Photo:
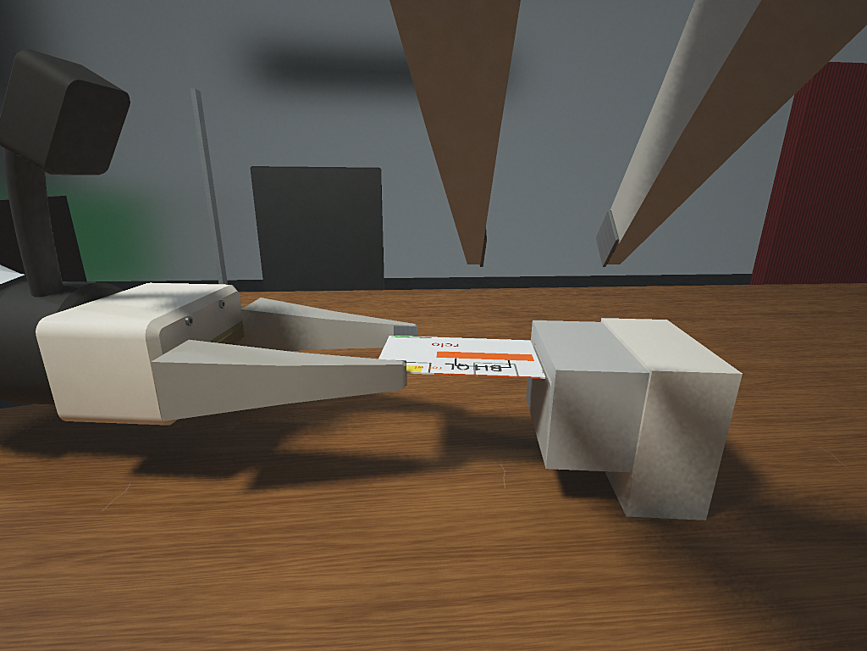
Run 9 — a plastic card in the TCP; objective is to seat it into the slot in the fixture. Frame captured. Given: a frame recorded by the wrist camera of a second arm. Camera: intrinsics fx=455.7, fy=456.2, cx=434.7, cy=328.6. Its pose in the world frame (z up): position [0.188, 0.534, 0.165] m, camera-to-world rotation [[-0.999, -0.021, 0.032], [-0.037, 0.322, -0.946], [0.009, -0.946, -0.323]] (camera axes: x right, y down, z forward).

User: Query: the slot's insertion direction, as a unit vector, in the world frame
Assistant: [-1.00, 0.02, 0.00]
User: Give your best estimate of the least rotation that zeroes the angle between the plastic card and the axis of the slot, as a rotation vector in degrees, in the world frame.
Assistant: [0, 0, 0]
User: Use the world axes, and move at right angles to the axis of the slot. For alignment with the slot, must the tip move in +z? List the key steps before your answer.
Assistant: Move down in the image ≈ 2.1 mm, along [0.01, 0.38, -0.93]
Move away from the camera ≈ -1.4 mm, along [-0.02, -0.93, -0.38]
z: 2.1 × -0.93 + -1.4 × -0.38 = -1.4 mm
Final answer: No
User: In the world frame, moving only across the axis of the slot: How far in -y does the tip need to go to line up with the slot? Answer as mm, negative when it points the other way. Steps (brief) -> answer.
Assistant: Move down in the image ≈ 2.1 mm, along [0.01, 0.38, -0.93]
Move away from the camera ≈ -1.4 mm, along [-0.02, -0.93, -0.38]
y: 2.1 × 0.38 + -1.4 × -0.93 = 2.1 mm
Final answer: -2.1
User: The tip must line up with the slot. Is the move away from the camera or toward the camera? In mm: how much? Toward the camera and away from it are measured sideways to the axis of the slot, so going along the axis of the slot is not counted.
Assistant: Hard to tell from this view: probably between 12.0 mm toward and 1.0 mm away. A closer look or another angle would help.
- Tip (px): (537, 357)
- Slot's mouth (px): (542, 361)
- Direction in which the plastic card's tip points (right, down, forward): [1.00, 0.03, -0.05]
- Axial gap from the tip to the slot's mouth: 2.3 mm
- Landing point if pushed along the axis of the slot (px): (541, 357)
